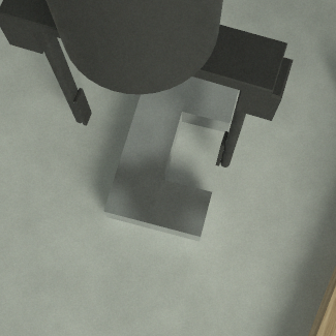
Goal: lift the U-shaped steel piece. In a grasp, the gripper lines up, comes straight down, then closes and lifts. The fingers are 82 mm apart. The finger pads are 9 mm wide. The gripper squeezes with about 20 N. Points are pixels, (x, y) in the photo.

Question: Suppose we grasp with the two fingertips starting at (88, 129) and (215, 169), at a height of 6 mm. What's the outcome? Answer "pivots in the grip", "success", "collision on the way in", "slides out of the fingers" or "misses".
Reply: success
